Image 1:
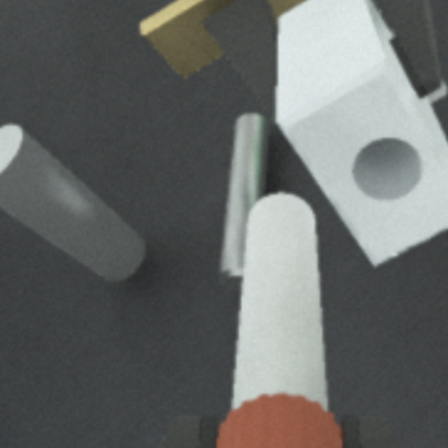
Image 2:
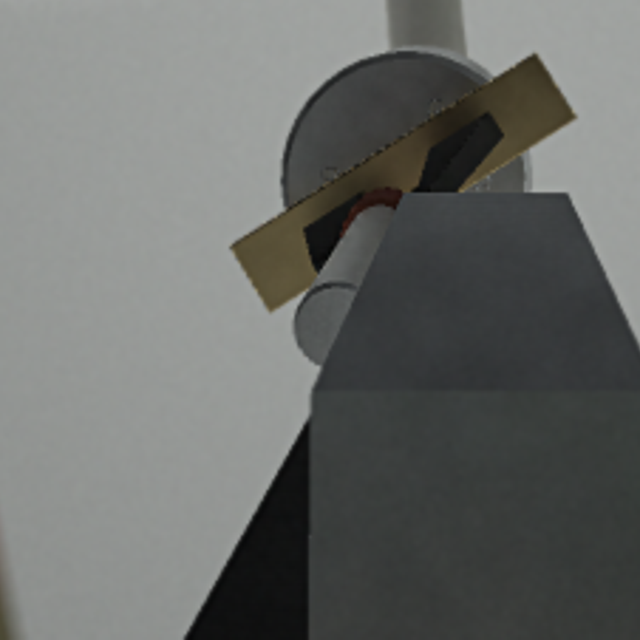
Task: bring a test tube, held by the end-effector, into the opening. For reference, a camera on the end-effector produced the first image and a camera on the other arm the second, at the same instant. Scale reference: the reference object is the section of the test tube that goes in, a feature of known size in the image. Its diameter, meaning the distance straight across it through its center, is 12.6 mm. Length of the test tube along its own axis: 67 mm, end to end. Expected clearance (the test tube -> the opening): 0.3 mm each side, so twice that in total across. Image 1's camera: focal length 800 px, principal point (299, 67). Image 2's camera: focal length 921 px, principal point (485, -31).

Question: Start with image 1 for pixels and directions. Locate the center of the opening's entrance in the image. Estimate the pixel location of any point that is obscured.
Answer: (387, 169)
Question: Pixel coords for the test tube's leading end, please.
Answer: (281, 220)
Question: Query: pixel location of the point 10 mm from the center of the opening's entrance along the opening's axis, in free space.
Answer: (394, 195)
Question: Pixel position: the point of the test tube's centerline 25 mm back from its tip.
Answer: (280, 300)
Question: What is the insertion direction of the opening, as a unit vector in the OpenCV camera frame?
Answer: [-0.02, -0.34, 0.94]
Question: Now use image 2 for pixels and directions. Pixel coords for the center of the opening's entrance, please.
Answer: (494, 319)
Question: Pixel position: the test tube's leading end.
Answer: (336, 328)
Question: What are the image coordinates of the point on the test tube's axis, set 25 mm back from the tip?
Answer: (360, 278)
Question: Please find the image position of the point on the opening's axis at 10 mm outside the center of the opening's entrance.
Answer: (493, 297)
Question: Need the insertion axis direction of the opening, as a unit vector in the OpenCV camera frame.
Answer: [0.00, -0.05, -1.00]
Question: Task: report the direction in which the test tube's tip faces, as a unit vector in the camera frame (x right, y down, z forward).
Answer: [0.00, -0.05, -1.00]
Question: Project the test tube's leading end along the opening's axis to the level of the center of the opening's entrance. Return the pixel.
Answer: (335, 328)
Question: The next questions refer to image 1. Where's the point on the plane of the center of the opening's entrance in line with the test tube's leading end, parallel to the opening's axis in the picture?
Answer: (281, 220)
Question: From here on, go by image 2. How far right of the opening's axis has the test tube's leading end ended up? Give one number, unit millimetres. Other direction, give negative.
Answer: -21.6
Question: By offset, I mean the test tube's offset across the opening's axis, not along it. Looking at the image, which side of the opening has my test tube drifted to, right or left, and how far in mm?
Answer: Left, 21.6 mm
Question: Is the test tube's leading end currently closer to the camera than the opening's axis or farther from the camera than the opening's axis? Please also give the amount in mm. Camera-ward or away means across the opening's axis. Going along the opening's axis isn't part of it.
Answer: 6.4 mm farther
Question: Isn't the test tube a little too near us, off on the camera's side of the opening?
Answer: No
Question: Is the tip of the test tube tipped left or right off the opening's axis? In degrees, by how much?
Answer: 0°
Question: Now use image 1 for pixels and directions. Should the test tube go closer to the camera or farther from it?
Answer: Closer
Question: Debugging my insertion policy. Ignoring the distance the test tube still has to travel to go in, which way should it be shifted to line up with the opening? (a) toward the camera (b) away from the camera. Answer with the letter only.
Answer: a
